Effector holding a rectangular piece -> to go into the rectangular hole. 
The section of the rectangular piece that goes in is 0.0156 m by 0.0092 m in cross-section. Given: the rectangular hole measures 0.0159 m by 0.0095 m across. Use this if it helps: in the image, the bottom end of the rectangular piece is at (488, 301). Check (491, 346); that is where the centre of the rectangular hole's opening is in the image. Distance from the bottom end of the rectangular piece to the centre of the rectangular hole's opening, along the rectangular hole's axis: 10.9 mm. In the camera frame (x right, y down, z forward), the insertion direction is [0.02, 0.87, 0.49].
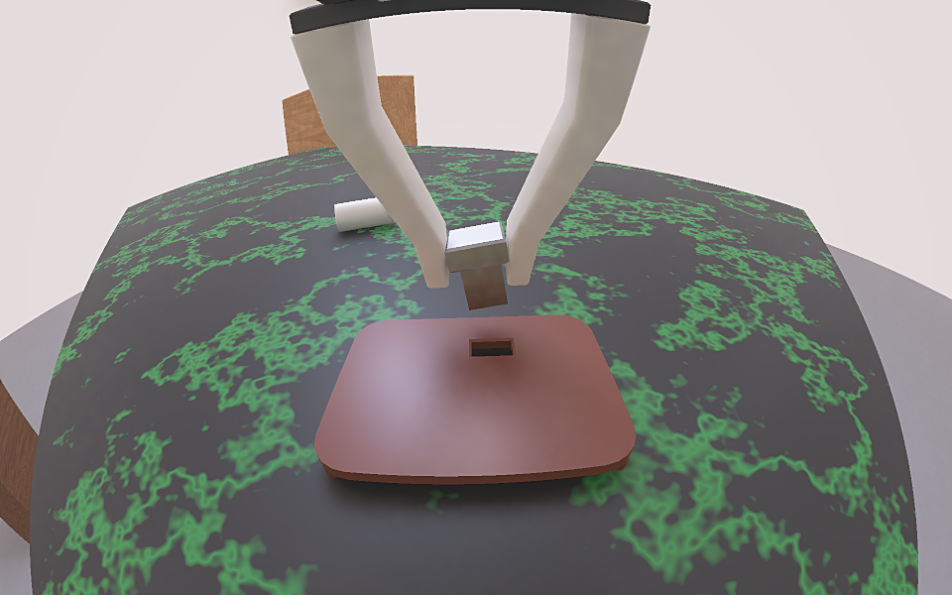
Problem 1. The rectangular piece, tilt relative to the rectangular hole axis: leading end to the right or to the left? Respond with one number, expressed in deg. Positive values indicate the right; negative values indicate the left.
+9

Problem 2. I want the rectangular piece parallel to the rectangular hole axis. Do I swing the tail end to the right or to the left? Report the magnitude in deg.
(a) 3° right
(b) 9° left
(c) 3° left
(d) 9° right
d

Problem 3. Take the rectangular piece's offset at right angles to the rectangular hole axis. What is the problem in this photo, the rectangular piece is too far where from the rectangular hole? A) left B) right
A

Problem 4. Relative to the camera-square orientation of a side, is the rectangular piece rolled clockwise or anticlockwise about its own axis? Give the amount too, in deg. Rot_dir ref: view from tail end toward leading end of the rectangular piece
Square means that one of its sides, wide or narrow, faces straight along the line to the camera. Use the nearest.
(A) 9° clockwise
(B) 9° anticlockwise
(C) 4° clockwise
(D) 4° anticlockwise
C

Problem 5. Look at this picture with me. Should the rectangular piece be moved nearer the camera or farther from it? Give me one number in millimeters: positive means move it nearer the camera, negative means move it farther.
+16.2 mm

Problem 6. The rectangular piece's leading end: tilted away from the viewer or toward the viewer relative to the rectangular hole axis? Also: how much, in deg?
0°
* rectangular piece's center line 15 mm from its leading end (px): (481, 268)
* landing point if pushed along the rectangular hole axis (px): (488, 323)
